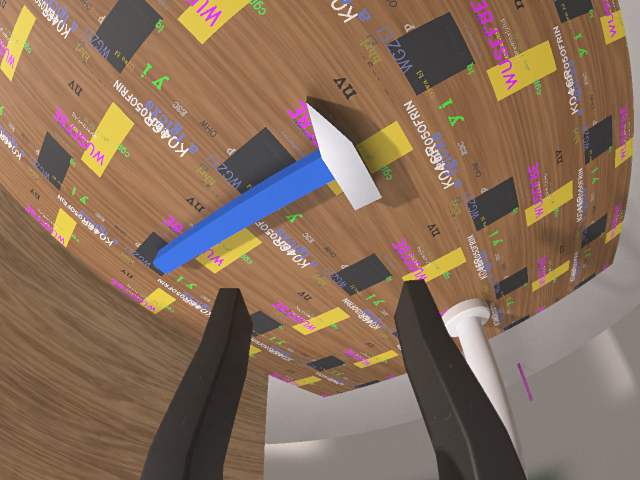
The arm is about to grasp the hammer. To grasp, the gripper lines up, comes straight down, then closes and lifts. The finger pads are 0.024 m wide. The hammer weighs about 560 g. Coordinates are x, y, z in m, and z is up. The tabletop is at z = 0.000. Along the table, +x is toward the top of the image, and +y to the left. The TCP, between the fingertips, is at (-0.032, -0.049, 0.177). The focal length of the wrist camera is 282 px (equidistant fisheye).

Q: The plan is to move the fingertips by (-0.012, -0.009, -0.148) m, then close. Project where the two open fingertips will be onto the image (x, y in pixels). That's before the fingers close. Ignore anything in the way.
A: (291, 164) and (361, 161)

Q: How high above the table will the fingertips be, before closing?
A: 0.029 m

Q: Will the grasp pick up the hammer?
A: No
